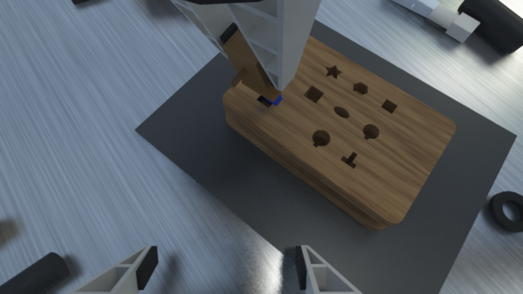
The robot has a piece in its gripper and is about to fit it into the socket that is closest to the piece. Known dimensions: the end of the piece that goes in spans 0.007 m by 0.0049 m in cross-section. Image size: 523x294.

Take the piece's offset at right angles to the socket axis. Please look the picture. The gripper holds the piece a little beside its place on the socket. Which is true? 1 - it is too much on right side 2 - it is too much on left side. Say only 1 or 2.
1
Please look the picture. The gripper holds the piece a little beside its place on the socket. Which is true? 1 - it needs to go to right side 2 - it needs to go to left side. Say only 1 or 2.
2
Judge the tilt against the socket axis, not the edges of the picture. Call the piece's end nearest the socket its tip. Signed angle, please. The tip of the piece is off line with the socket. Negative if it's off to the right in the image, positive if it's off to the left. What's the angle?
-17°
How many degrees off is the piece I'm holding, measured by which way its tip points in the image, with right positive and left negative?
17°
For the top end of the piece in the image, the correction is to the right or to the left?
right
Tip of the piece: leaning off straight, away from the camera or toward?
Away
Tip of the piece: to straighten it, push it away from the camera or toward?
Toward
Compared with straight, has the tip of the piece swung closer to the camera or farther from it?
farther
